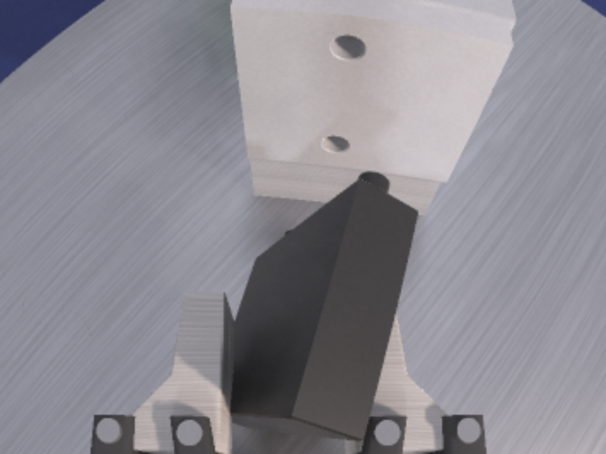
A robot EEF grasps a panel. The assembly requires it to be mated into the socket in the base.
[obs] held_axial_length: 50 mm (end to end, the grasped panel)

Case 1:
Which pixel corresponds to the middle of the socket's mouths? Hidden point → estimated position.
(341, 101)
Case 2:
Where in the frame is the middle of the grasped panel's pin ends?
(331, 210)
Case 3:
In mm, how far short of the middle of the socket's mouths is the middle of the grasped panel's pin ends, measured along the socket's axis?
30.6 mm
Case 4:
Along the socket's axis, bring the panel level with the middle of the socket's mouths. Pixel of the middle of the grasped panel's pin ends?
(340, 109)
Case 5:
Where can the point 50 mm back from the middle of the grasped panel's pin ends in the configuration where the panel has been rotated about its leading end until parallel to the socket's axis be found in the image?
(307, 433)
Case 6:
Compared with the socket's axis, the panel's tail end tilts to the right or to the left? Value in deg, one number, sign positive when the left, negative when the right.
10
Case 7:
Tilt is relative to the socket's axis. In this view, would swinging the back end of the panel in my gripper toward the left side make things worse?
Yes
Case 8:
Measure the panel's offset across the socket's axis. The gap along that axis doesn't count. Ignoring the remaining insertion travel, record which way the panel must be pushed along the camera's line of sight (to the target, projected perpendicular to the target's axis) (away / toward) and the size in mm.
Toward, 3.3 mm
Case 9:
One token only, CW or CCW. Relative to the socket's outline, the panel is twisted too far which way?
CW
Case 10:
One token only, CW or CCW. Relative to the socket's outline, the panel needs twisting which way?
CCW
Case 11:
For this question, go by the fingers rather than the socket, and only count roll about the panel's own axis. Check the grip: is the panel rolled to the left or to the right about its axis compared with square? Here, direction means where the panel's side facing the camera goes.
right
